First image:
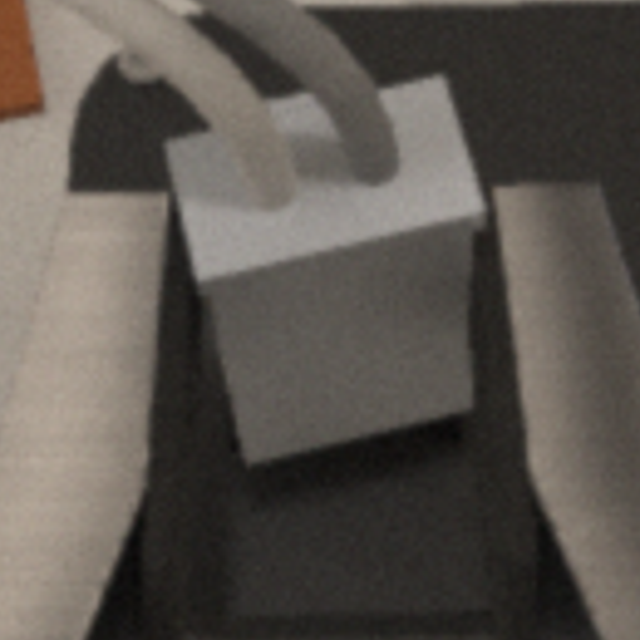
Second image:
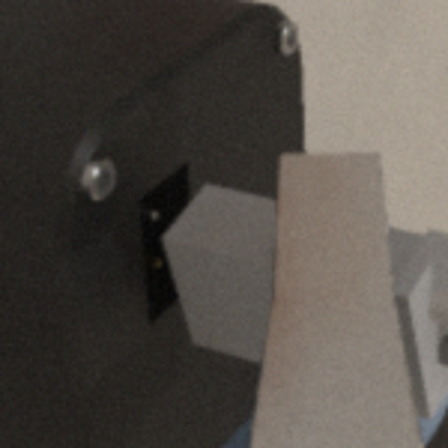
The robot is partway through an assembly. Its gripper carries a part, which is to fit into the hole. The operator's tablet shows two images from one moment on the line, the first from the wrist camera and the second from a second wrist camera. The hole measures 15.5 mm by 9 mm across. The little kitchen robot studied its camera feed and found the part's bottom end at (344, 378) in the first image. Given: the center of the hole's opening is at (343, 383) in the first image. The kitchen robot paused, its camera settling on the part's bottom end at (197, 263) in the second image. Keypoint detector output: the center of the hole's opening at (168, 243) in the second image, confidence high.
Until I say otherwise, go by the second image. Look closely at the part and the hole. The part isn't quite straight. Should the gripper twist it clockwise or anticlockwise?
clockwise
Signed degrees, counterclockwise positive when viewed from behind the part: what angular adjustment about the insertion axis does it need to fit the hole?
-13
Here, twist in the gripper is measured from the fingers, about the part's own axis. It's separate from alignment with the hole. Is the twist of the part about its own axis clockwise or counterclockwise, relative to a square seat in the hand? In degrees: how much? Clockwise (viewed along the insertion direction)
13° counterclockwise
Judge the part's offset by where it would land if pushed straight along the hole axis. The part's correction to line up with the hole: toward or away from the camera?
Away
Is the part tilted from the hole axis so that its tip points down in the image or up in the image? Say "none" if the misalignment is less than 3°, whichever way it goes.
none
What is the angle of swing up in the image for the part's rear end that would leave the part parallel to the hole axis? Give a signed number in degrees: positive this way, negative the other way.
-2
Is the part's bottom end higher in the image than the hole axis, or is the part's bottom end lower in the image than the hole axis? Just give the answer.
Lower
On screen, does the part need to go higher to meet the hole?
Yes
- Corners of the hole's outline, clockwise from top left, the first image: (228, 323), (455, 318), (462, 444), (227, 449)
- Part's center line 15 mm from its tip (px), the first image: (333, 275)
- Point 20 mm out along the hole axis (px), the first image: (341, 248)
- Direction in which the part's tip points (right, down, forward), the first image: [0.06, 0.60, 0.80]
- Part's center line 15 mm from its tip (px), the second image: (323, 296)
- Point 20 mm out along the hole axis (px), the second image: (333, 292)
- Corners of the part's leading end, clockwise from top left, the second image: (203, 183), (231, 287), (191, 343), (159, 237)
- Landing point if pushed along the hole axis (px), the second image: (158, 252)
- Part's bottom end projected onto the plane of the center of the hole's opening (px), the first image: (345, 408)
